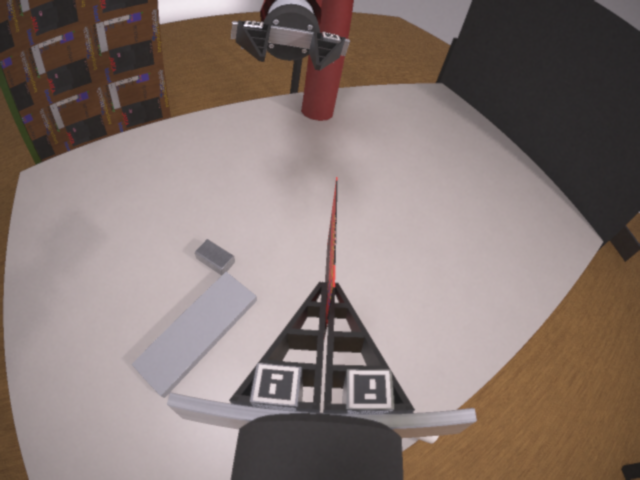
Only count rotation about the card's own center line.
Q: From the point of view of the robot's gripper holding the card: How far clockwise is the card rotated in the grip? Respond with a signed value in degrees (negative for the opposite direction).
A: +4.3

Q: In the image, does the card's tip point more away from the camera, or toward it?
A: away
